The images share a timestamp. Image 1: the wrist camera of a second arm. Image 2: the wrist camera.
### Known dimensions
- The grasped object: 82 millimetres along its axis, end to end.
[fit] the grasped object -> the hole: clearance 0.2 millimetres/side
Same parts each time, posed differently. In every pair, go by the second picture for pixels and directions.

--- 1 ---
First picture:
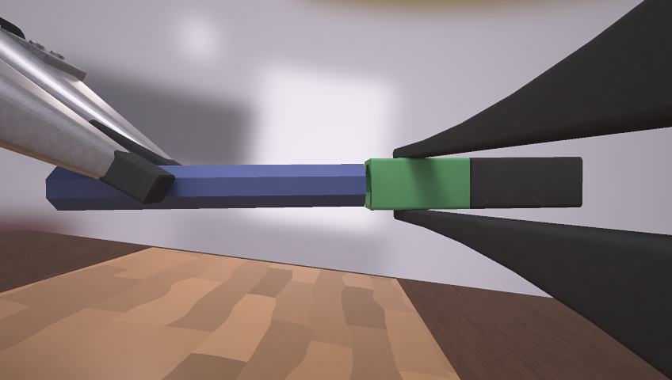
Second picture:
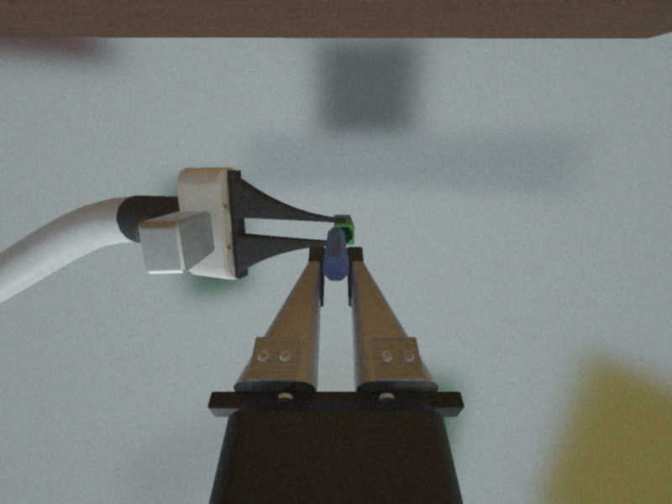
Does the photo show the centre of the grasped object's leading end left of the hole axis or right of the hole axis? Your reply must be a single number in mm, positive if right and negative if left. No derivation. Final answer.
-5.9

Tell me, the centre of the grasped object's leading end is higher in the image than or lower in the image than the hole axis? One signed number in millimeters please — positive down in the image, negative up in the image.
-0.2

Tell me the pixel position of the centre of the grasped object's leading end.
[336, 235]

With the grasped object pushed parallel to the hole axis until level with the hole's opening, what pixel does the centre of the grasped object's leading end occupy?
[335, 234]

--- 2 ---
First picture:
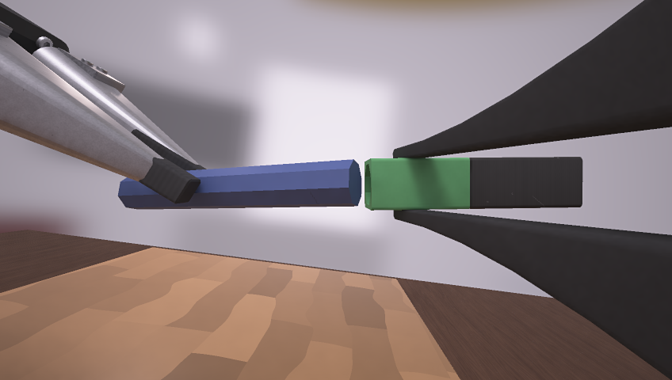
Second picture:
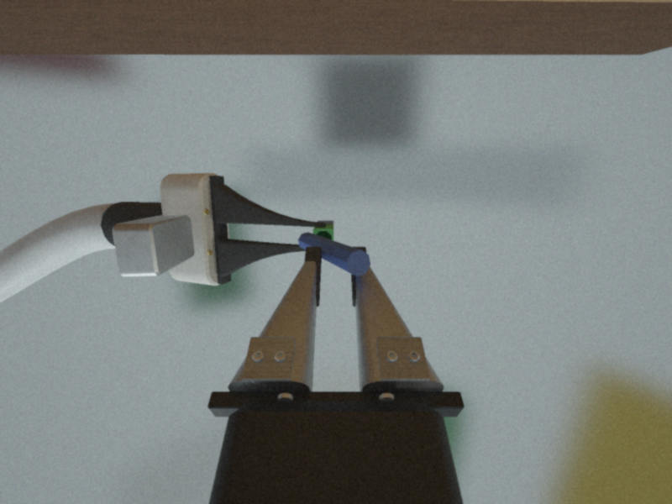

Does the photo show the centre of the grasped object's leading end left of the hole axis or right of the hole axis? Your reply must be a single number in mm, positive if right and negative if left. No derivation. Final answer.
-11.4

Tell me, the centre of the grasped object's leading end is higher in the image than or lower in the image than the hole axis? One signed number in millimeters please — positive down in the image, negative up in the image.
0.4

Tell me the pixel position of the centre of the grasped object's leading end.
[306, 240]

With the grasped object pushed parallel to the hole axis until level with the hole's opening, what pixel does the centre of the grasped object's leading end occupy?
[307, 239]

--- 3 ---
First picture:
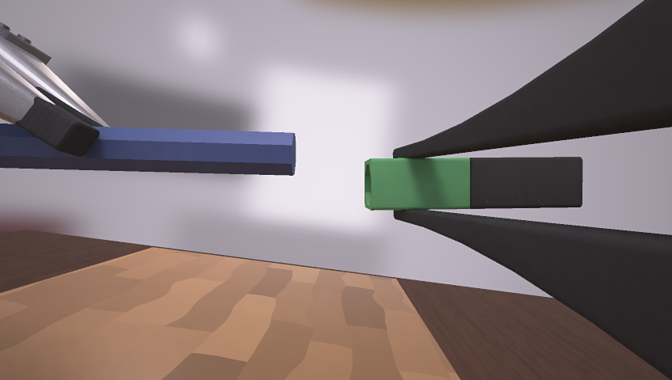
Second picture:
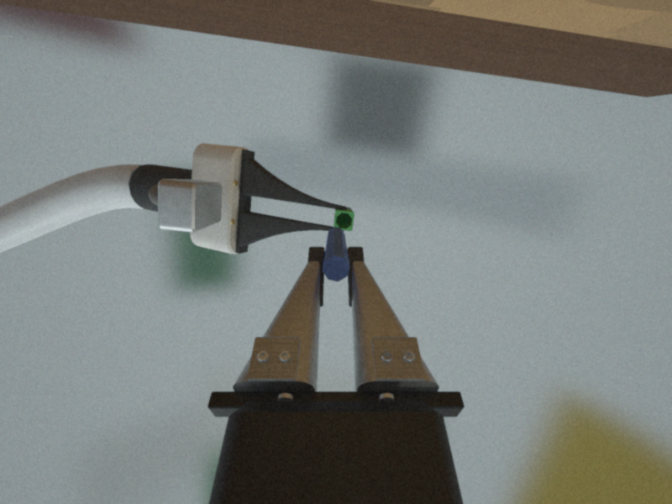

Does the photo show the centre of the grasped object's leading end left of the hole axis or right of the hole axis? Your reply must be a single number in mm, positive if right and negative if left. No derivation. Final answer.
-6.3

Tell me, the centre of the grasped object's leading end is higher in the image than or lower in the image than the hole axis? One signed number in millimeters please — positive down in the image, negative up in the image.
8.1

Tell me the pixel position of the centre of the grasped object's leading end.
[336, 235]

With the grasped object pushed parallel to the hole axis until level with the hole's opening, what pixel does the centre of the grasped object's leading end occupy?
[335, 231]

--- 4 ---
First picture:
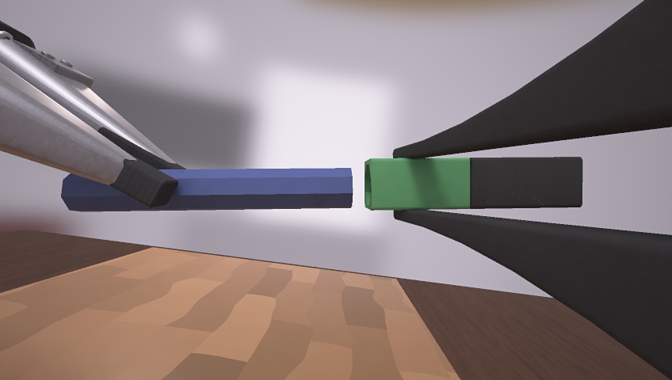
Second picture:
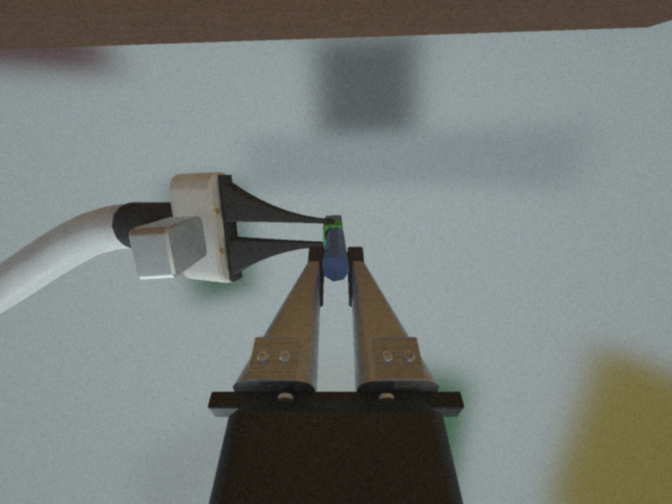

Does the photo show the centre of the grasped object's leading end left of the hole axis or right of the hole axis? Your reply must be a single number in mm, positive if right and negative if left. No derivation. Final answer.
2.0

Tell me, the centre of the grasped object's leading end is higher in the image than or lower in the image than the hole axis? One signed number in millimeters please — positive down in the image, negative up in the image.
-1.2

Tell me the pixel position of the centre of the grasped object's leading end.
[335, 235]

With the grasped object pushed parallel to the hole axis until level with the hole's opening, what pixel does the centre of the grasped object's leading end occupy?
[335, 234]

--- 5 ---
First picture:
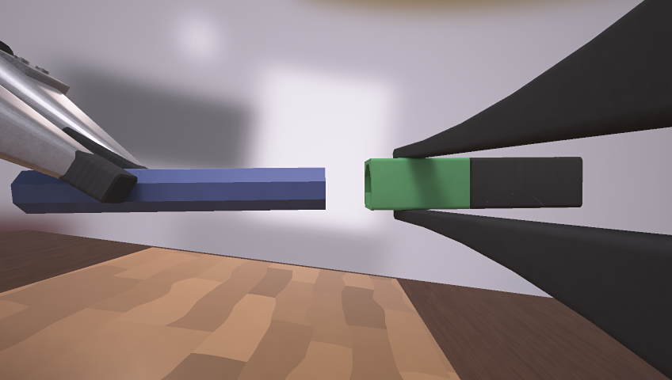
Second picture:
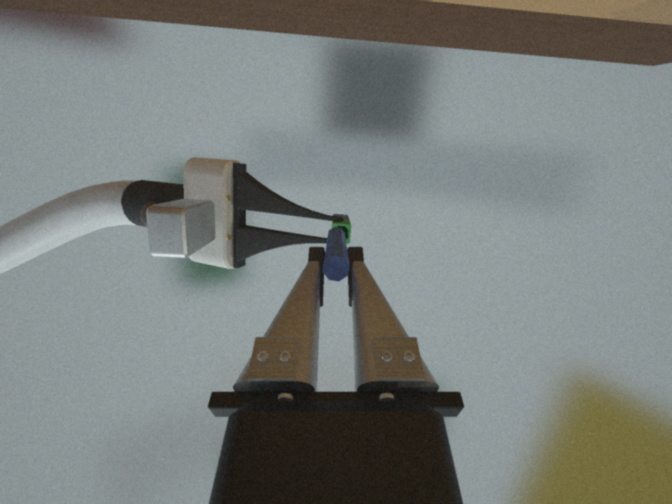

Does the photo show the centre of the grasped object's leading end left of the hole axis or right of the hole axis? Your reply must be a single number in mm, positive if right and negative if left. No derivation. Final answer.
-3.8

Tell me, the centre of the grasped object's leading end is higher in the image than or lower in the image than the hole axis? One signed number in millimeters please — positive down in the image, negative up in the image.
-1.2

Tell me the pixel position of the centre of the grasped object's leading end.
[336, 235]

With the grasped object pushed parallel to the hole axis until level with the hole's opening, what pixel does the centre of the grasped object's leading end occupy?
[336, 232]
